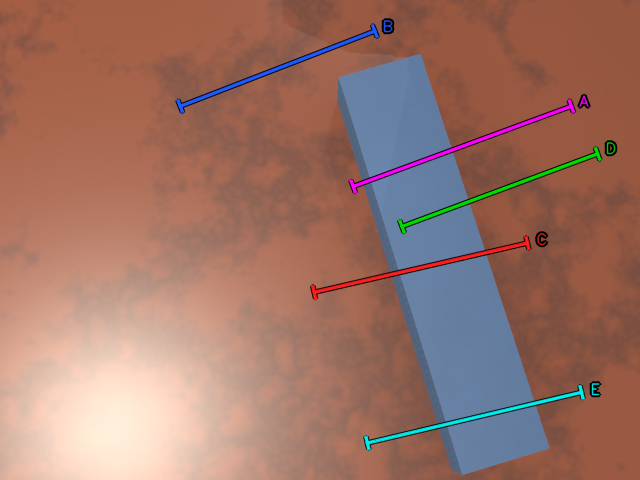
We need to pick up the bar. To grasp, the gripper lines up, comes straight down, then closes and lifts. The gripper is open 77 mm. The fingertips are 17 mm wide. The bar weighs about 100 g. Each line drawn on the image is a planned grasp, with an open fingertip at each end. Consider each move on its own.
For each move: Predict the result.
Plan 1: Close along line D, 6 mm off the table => A finger hits the bar on the way in.
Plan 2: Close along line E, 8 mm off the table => It's held firmly, and lifts cleanly.
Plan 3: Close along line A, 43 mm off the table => The fingers miss it, and close on air.
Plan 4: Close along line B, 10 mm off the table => The fingers miss it, and close on air.
